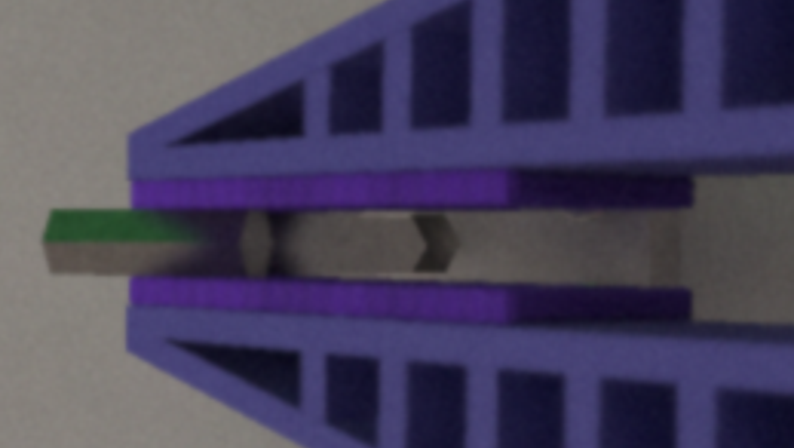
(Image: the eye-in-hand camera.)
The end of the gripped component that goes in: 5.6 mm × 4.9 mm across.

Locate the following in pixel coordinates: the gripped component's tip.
[397, 245]
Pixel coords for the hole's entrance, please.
[428, 243]
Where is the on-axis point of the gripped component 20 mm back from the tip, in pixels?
[314, 244]
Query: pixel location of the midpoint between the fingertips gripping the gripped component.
[216, 243]
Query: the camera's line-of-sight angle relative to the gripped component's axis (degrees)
19
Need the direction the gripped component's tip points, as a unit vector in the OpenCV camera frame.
[0.46, -0.01, 0.89]
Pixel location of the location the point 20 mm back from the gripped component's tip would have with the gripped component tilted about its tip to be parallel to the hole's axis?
[315, 259]
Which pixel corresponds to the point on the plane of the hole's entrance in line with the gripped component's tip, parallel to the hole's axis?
[422, 241]
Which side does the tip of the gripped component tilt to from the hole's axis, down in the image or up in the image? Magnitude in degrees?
4° down
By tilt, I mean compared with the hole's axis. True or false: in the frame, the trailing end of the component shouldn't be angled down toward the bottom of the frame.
False
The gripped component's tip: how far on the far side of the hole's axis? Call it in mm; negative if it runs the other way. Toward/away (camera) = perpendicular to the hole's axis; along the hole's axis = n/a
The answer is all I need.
1
